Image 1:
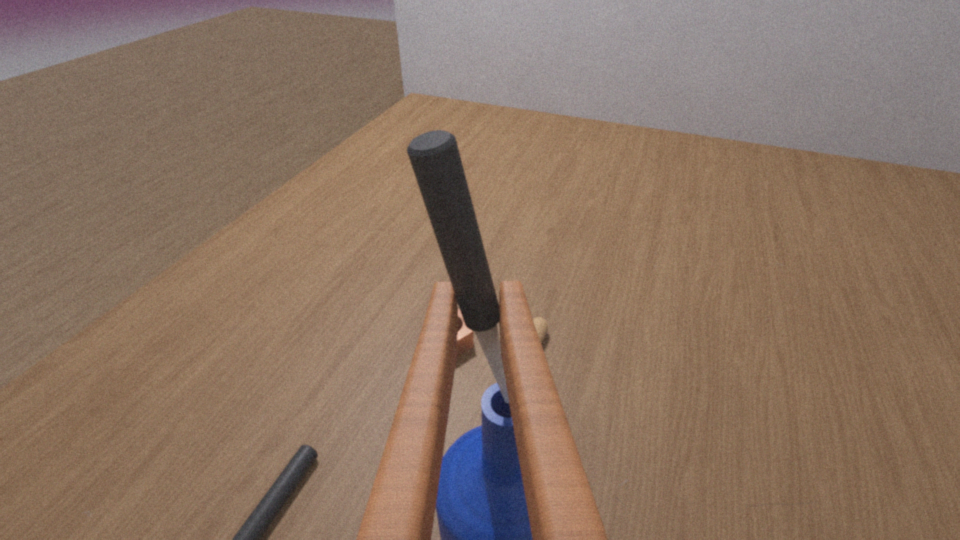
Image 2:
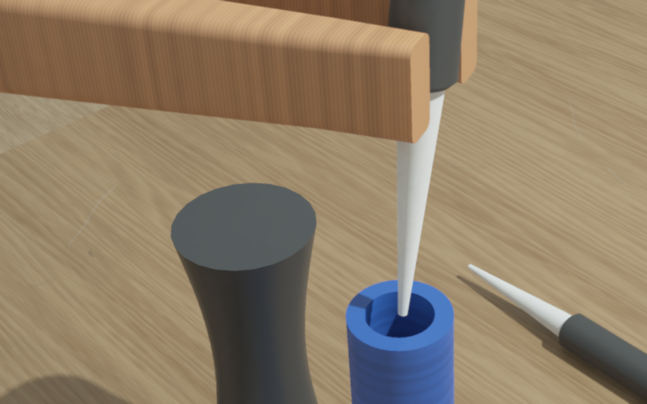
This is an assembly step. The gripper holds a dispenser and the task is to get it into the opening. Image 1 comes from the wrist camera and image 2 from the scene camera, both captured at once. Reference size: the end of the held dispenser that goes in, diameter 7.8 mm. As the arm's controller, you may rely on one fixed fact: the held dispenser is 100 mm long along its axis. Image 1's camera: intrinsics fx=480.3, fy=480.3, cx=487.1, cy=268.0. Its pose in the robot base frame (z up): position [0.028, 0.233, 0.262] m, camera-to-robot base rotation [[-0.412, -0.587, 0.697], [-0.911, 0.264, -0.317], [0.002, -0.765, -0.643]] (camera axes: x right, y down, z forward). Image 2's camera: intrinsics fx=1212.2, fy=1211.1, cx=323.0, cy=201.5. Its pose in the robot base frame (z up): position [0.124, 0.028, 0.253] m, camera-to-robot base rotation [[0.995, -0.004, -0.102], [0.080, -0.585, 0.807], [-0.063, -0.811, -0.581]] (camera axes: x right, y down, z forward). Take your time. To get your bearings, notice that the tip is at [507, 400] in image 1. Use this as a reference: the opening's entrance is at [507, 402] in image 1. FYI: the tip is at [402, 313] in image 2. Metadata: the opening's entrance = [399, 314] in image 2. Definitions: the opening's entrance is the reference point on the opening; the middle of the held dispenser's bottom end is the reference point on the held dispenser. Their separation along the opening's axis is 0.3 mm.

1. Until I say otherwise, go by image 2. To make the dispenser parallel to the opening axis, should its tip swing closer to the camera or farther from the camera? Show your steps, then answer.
If it were straight, the dispenser would be seen about 49° from end-on
It's seen about 59° from end-on
Its top leans 59 - 49 = 10° farther from the camera, so its tip points closer to the camera
Answer: farther
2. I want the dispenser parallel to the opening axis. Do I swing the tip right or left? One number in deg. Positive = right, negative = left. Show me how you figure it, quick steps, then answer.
Tip at [402, 313]
50 mm back along its center line: [424, 32]
If it were straight, that would be at [394, 55]
The difference has a component of 32.2 px right
At about 6.7 px/mm, that's 32.2 / 6.7 = 4.8 mm
Its top leans asin(4.8 / 50) = 6° that way, so its tip points left
Answer: 6
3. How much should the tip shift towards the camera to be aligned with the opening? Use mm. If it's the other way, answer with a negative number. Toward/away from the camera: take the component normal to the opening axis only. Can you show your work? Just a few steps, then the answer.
Image 2: tip at [402, 313], opening at [399, 314]
Image 1: tip at [507, 400], opening at [507, 402]
Let g be the gap along the axis, d the offset away from image 2's camera, and s the offset to the right in image 2
s ≈ 0.5 mm
In image 2 it looks 0.1 mm out along the axis: 0.75 g + 0.66 d = 0.1
In image 1 it looks 0.7 mm out along the axis: 0.56 g - 0.43 d + 0.7 s = 0.7
Solving: g = 0.4 mm, d = -0.3 mm
Answer: -0.3
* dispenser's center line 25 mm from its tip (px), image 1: [493, 355]
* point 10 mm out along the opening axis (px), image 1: [508, 385]
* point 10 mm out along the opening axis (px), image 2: [398, 268]
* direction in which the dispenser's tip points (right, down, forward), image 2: [-0.04, 0.90, 0.43]
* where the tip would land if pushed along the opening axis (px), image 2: [402, 315]
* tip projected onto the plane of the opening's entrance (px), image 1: [507, 401]
